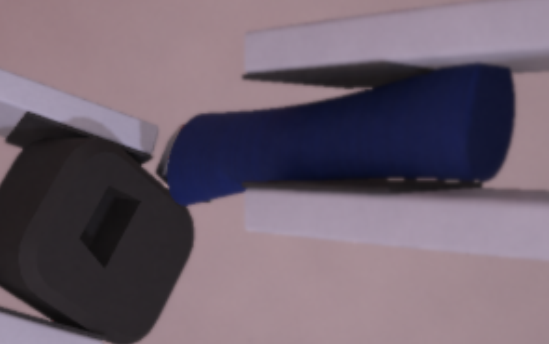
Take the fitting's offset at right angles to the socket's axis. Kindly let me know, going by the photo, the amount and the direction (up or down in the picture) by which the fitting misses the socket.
Up, 10 mm

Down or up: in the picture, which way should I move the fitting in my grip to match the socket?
down

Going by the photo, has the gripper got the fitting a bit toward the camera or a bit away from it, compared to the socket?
A bit away from the camera, 10 mm.

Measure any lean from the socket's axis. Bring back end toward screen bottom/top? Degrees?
Toward screen bottom, 6°

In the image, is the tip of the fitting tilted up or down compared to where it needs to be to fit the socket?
down

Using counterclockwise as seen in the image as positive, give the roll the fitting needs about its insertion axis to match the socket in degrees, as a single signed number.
-5

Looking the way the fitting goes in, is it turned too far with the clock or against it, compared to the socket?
Against it

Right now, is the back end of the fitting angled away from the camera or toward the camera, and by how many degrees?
Toward the camera, 6 degrees
